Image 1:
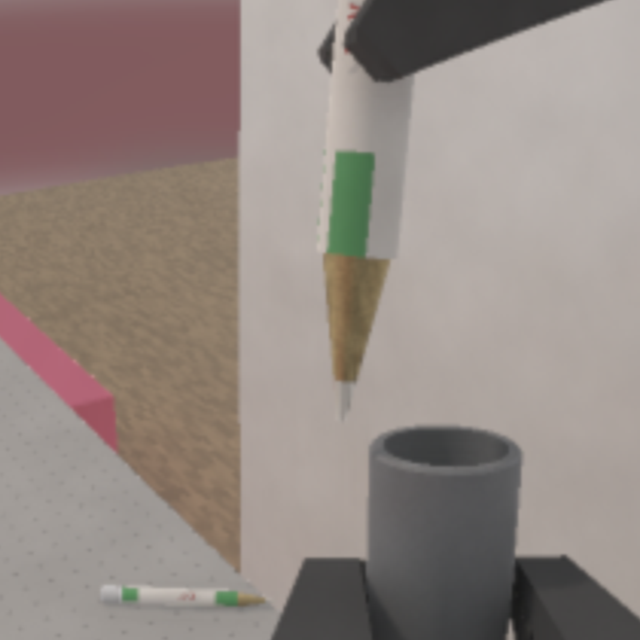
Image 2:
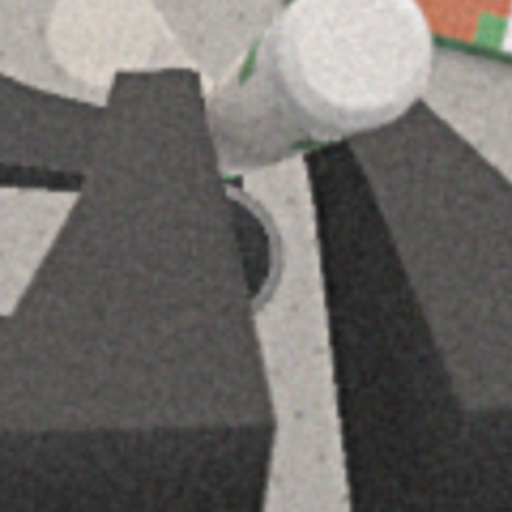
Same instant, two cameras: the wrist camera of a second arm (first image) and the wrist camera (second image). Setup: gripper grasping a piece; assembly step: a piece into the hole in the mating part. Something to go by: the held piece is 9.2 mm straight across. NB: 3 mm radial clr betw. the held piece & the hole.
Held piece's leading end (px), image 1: (341, 420)
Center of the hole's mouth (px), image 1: (446, 446)
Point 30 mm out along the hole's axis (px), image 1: (454, 192)
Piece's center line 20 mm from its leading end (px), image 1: (357, 248)
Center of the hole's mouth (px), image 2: (209, 256)
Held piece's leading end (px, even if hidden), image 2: (206, 148)
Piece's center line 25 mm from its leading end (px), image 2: (229, 132)
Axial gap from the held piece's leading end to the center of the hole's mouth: 3.7 mm
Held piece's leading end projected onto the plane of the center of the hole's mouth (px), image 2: (204, 152)
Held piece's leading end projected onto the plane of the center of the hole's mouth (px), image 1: (340, 451)

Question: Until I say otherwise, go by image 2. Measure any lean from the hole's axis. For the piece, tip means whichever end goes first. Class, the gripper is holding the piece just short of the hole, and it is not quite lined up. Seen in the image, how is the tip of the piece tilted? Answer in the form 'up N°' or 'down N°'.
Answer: up 5°

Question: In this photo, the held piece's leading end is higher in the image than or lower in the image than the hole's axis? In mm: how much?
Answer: 12.8 mm higher

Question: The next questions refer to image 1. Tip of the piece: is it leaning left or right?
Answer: Left.

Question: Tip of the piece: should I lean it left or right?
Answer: Right.
